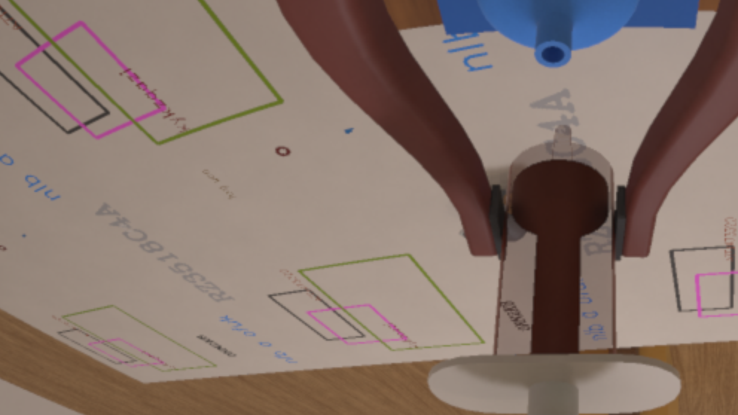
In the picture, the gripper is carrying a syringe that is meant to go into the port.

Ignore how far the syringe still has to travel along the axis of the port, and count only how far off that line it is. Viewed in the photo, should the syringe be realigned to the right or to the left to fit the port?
Left
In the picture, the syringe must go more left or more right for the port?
More left
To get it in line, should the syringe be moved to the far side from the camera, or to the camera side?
To the far side from the camera, 1.1 mm.
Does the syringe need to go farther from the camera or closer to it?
Farther from the camera, by 1.1 mm.
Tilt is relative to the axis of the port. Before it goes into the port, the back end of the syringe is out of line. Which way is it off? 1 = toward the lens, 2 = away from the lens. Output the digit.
1
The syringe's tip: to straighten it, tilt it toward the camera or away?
Toward, by 3°.
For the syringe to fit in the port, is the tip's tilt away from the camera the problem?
Yes
